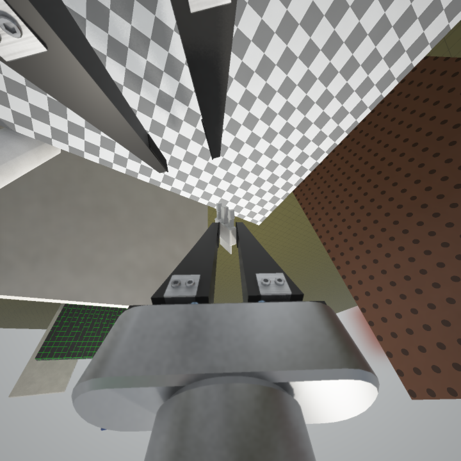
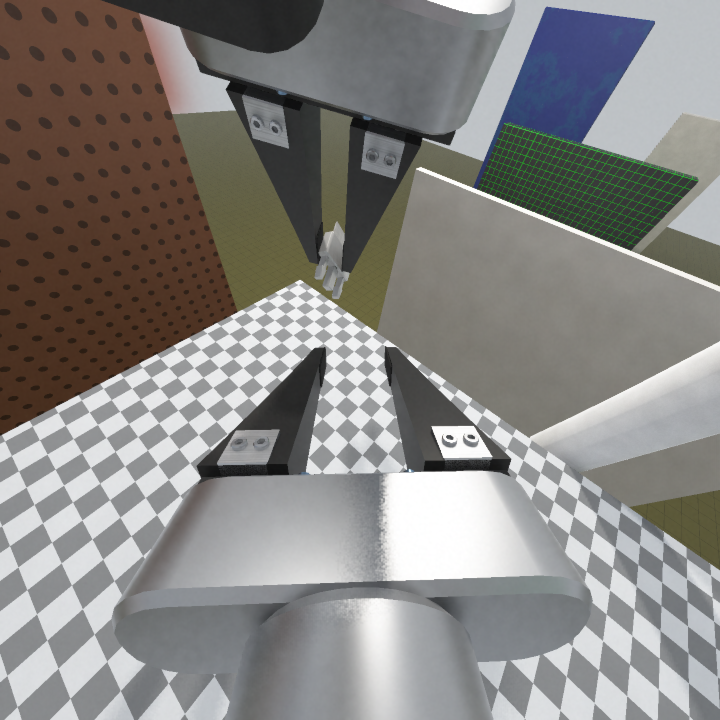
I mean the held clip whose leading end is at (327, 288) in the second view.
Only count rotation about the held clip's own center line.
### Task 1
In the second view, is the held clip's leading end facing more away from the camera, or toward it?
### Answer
Toward
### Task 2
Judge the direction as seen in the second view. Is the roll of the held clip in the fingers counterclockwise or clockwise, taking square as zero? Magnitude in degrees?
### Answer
Counterclockwise, 30.3 degrees
